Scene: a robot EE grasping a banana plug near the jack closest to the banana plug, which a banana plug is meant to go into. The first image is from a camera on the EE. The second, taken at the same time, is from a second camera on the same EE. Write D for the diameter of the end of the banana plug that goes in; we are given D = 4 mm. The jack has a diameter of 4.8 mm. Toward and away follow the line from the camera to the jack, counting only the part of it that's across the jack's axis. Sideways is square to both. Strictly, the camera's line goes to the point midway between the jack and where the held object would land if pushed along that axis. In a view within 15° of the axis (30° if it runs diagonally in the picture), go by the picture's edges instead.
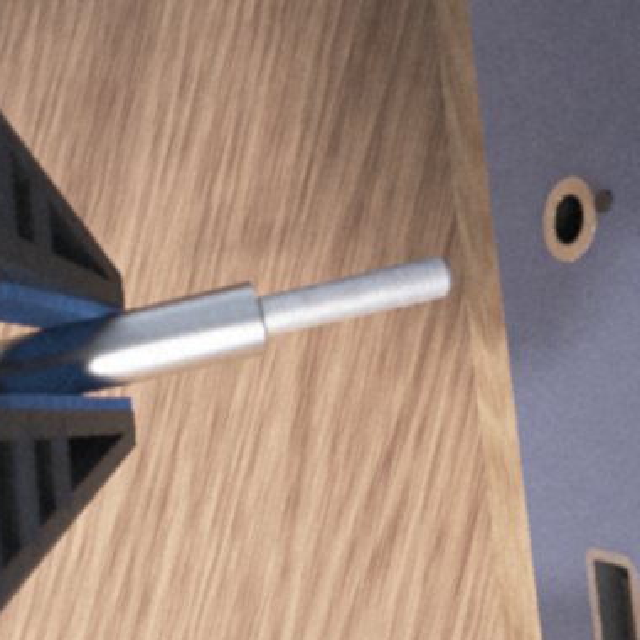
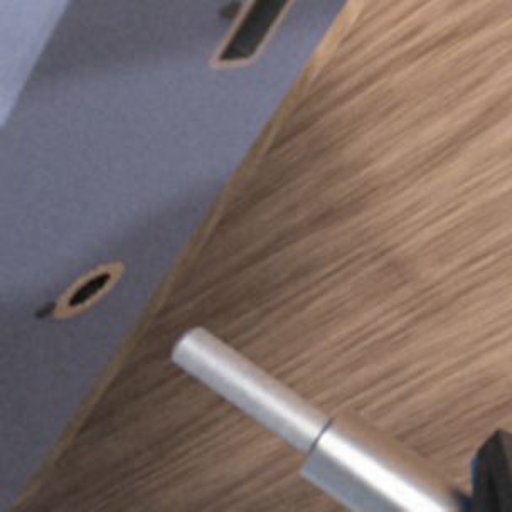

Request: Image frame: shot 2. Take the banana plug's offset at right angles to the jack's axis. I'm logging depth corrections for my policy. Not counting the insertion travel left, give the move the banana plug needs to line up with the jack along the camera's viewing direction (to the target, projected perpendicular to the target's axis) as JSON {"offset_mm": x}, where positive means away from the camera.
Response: {"offset_mm": 3.3}
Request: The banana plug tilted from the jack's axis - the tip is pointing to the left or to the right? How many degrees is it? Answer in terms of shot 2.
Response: 8 degrees left
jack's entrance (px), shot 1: (568, 219)
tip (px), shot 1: (445, 275)
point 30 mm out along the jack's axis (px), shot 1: (249, 250)
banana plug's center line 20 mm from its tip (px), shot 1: (235, 322)
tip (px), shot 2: (182, 340)
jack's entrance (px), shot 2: (89, 289)
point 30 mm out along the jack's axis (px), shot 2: (286, 487)
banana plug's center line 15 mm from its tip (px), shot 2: (300, 422)
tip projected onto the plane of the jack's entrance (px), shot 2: (104, 263)
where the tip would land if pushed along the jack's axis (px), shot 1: (575, 263)
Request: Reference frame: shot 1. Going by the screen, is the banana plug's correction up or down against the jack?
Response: The correction is up on the screen.
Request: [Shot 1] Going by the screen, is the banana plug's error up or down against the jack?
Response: The error is down on the screen.
